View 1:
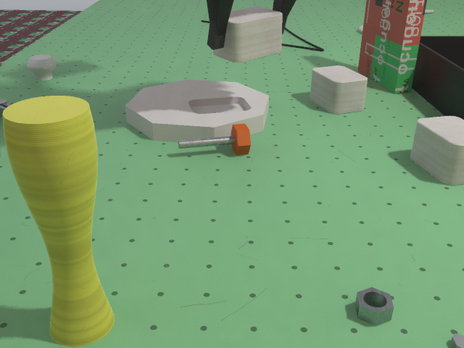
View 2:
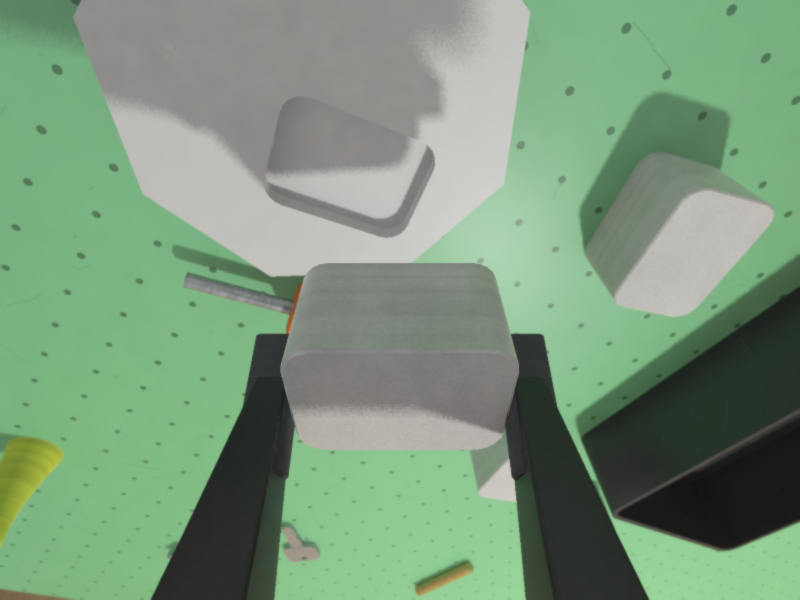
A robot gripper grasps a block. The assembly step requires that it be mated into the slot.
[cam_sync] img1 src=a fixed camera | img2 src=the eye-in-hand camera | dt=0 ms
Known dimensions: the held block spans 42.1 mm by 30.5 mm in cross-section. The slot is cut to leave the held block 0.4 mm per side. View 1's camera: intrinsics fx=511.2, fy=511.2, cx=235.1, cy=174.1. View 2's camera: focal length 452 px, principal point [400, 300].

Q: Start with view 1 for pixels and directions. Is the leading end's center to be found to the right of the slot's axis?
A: Yes

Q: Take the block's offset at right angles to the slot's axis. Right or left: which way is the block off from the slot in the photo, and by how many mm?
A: Right, 20 mm

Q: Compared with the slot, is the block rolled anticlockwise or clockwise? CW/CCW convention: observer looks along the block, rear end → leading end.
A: Anticlockwise

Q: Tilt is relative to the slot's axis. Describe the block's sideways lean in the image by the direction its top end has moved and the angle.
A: Left, 2°

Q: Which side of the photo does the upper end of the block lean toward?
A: The left.

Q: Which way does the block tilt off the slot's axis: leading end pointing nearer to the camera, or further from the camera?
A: Further

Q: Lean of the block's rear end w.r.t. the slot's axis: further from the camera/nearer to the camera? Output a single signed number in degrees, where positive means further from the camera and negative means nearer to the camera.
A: -2

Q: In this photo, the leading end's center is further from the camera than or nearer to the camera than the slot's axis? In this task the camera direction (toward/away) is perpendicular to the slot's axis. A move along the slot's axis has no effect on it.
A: Nearer
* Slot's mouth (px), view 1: [219, 104]
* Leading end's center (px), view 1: [247, 52]
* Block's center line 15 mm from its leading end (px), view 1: [247, 30]
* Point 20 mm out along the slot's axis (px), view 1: [219, 78]
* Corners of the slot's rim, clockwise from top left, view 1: [186, 100], [242, 96], [253, 110], [194, 114]
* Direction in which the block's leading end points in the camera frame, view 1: [0.03, 0.87, 0.50]
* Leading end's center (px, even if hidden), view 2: [400, 315]
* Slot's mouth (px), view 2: [349, 174]
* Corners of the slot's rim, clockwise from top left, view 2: [284, 87], [443, 150], [399, 243], [258, 198]
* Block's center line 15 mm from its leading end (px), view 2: [399, 363]
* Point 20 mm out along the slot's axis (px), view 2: [346, 209]
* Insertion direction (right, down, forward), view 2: [-0.06, -0.63, 0.77]
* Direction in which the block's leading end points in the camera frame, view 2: [0.00, -0.64, 0.76]
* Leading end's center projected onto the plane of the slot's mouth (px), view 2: [392, 226]
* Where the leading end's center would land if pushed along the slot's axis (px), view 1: [246, 108]

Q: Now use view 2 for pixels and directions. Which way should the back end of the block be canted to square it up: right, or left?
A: It should be canted right.

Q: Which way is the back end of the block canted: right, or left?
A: It's canted left.
